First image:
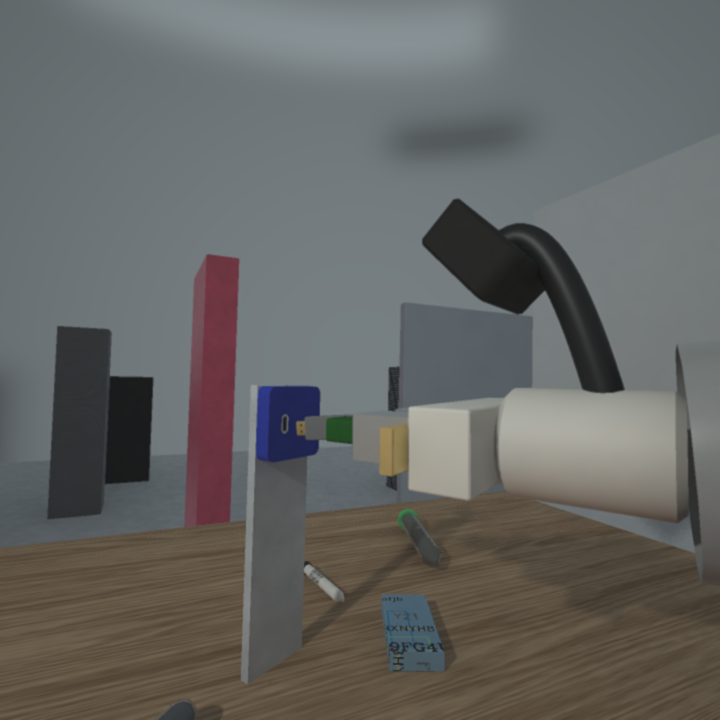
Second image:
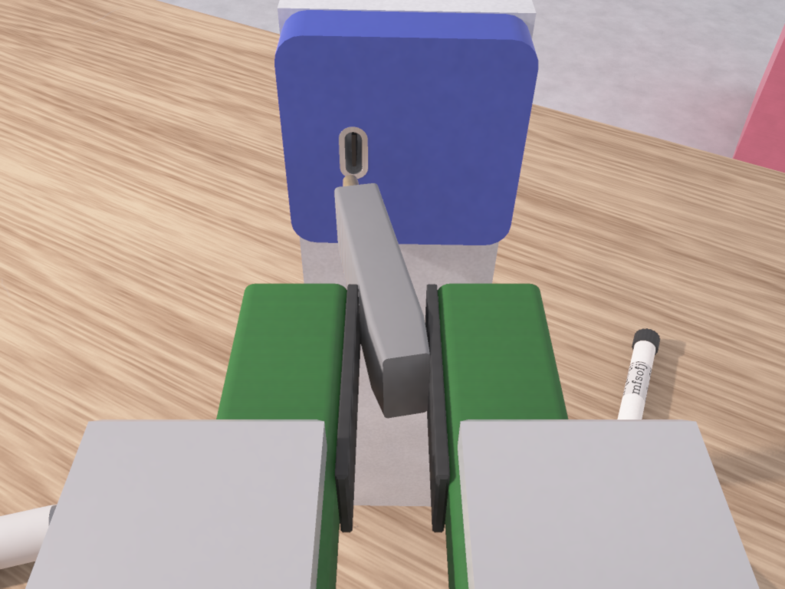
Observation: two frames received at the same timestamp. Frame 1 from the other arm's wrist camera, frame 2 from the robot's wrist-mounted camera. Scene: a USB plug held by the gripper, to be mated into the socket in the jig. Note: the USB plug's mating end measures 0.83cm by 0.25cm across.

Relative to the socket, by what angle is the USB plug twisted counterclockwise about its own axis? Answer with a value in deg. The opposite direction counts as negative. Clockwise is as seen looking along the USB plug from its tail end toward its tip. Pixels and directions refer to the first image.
1
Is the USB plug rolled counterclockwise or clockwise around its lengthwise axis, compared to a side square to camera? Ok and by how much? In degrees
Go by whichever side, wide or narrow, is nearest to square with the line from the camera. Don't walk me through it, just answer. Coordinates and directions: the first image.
Counterclockwise, 5 degrees
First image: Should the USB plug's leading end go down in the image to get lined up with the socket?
No
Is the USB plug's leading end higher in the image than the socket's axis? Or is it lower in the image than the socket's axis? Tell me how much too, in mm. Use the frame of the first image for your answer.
Lower, 1.7 mm
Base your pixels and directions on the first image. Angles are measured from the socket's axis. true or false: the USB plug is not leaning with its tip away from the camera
true
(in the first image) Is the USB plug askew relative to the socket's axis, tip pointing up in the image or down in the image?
Down
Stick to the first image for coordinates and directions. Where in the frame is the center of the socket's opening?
(284, 423)
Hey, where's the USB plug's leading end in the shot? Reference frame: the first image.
(297, 428)
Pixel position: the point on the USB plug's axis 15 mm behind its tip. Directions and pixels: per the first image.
(320, 427)
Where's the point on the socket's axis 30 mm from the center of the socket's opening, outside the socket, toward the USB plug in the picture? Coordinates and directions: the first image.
(324, 428)
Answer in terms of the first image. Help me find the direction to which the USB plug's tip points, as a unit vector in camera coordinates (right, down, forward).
[-0.91, 0.09, 0.41]
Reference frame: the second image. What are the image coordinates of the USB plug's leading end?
(350, 195)
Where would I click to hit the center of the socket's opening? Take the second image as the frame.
(353, 153)
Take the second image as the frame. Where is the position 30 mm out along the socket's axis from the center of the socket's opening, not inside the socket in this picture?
(344, 265)
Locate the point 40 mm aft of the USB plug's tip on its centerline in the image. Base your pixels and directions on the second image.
(397, 356)
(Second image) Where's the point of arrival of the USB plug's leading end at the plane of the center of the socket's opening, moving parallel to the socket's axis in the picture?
(353, 161)
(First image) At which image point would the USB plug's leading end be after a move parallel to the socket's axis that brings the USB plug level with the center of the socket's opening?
(284, 426)
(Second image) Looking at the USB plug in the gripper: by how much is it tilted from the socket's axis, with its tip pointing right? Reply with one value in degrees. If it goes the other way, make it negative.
-11
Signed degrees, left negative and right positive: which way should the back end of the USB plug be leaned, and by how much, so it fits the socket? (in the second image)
-11°
